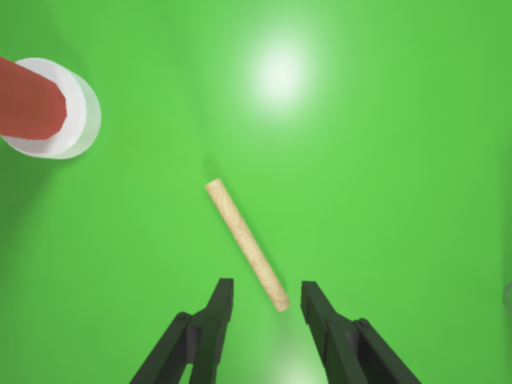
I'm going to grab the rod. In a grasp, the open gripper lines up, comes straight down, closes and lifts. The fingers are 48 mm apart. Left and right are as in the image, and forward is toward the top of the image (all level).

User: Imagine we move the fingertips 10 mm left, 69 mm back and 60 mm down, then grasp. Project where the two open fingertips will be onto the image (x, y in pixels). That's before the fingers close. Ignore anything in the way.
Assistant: [231, 320] and [277, 322]

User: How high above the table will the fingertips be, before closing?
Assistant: 9 mm

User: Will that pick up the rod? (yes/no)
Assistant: no

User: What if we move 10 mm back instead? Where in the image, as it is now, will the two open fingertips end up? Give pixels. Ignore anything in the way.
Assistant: [234, 305] and [300, 307]

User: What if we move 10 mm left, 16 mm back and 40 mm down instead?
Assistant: [228, 282] and [280, 284]

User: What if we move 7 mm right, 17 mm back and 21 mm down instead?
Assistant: [245, 296] and [303, 298]

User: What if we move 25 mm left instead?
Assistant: [199, 291] and [265, 293]

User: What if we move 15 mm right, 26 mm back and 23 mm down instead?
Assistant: [255, 304] and [312, 306]

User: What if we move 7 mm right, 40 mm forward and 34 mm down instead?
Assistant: [245, 224] and [300, 226]

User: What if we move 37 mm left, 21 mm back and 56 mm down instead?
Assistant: [203, 278] and [251, 280]
